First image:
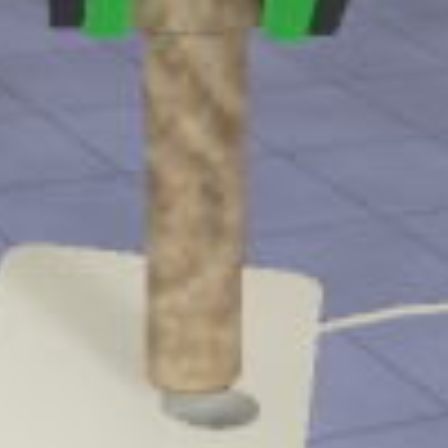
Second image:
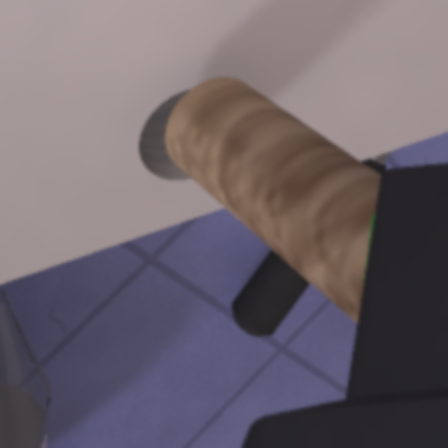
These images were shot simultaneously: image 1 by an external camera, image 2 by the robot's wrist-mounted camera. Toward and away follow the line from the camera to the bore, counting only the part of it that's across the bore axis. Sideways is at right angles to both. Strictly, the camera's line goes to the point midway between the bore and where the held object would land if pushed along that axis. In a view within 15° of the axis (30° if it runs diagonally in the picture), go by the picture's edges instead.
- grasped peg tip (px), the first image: (193, 384)
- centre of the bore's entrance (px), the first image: (210, 406)
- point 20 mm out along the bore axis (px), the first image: (224, 280)
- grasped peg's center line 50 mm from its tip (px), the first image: (195, 37)
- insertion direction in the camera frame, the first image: [-0.05, 0.83, 0.56]
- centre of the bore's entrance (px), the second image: (192, 134)
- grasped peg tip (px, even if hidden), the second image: (209, 121)
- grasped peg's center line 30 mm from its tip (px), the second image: (327, 212)
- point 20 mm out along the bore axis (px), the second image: (246, 212)
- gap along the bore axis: 2 mm
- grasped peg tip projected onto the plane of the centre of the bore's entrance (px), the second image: (203, 113)
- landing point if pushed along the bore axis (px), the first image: (191, 398)
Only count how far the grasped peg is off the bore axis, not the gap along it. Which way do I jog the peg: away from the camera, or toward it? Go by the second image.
away
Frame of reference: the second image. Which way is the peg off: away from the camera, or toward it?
toward
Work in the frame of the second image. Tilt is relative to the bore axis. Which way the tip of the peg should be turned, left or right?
It should be turned to the right.
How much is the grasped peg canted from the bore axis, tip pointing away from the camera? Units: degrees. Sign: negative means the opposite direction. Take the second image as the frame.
2
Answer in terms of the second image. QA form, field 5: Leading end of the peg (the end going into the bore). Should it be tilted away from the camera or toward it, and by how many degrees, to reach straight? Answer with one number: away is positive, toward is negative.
-2°
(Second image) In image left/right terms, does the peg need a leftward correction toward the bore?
Yes
